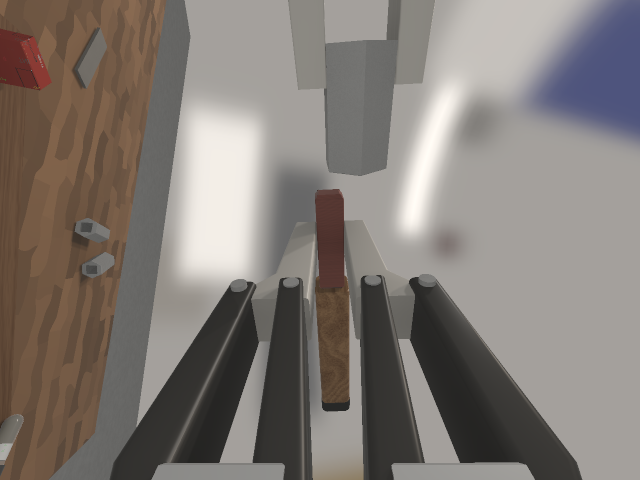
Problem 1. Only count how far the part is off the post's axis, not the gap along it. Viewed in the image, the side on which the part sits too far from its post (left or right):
Right
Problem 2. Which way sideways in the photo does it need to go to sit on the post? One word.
left
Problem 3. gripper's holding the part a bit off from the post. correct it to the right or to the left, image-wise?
to the left
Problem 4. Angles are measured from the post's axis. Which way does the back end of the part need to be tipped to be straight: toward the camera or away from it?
The back end needs to be tipped away from the camera.
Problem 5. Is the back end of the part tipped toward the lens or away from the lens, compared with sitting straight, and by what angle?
Toward the lens, 8.2°
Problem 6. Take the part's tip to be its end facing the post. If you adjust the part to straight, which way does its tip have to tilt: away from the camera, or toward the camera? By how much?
Toward the camera, 8.2 degrees
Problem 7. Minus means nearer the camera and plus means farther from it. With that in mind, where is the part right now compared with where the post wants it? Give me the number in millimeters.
-3.1 mm
